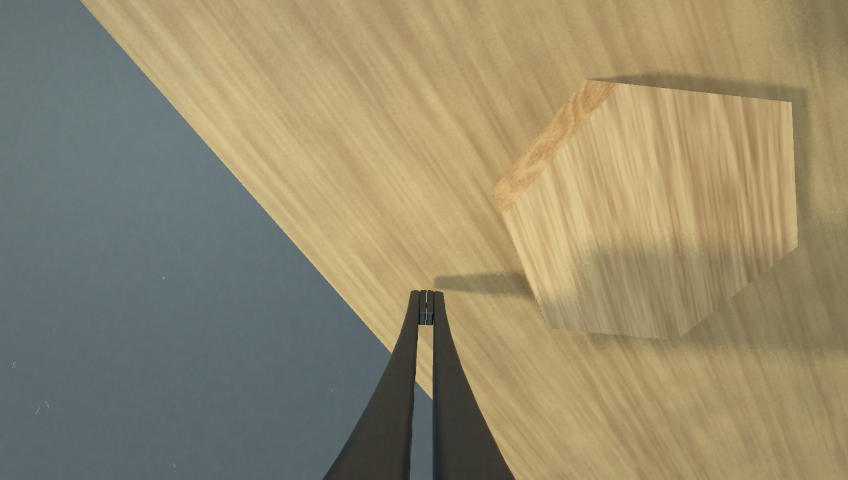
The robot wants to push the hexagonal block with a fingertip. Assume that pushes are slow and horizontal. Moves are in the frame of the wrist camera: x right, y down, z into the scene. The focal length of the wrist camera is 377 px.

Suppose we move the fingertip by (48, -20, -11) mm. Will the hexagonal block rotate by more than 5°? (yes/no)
no

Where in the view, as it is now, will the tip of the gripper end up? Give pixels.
(564, 241)

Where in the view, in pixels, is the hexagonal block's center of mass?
(632, 215)

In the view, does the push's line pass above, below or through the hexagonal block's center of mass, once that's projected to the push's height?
Through it

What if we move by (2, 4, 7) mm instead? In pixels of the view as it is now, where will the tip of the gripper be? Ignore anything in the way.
(432, 304)

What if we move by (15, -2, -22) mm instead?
(475, 298)
